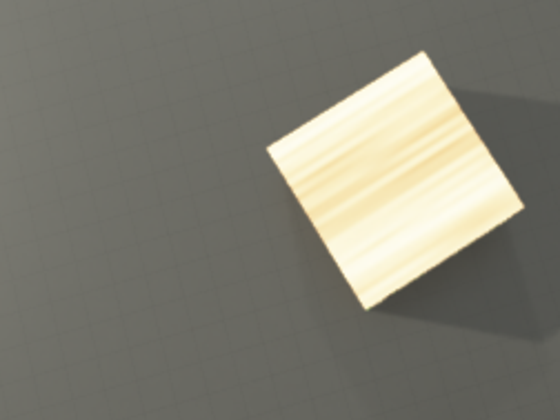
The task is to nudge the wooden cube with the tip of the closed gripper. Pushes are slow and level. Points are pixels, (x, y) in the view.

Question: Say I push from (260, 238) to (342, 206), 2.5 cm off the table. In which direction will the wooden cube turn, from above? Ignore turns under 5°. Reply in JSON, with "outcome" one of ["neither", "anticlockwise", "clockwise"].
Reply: {"outcome": "neither"}
